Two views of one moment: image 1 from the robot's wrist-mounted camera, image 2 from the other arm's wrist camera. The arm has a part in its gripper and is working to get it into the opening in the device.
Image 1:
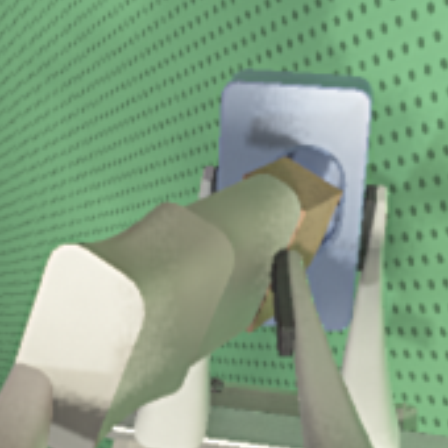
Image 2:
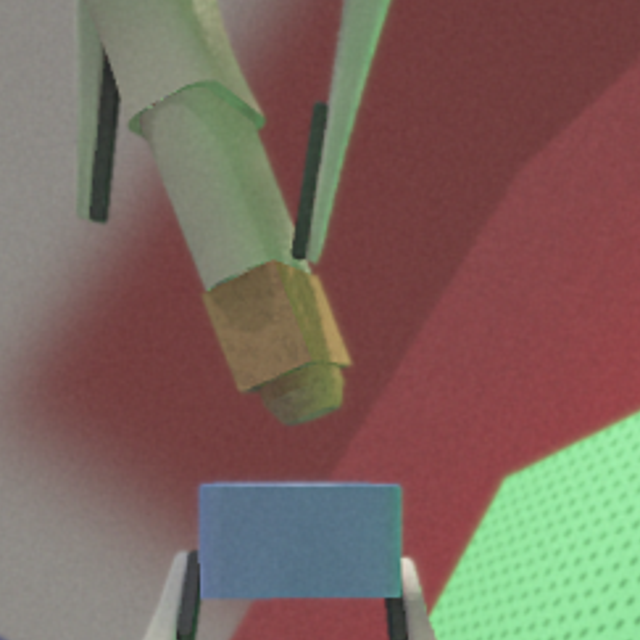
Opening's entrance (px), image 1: [305, 201]
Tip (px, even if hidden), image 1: [302, 224]
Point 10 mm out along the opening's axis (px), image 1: [301, 215]
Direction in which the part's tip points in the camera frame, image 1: [0.47, -0.33, 0.82]
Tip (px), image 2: [313, 416]
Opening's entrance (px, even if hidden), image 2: [311, 495]
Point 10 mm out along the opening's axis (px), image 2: [311, 433]
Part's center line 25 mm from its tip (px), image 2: [255, 267]
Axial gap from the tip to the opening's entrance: 13 mm
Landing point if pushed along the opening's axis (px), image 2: [314, 495]
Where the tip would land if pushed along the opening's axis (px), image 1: [306, 206]

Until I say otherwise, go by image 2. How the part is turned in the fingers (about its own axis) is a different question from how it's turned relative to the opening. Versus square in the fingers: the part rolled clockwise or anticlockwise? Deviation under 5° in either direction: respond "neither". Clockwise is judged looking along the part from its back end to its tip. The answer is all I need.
Clockwise

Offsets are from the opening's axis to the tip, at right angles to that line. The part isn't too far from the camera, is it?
No, it isn't.

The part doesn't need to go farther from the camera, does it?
Yes, it does.

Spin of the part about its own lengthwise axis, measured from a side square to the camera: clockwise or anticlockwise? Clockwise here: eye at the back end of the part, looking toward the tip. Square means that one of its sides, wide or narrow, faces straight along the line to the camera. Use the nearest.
Clockwise

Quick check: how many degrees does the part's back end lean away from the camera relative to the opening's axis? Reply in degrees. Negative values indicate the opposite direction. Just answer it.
-3

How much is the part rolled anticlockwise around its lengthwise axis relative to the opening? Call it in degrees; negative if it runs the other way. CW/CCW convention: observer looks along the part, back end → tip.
-21

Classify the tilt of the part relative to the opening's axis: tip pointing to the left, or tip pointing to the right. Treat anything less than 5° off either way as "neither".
Right

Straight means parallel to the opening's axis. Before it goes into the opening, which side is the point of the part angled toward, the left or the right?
It's angled toward the right.

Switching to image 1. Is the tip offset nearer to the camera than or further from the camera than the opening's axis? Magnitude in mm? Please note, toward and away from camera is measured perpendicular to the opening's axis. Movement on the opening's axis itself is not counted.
1 mm further
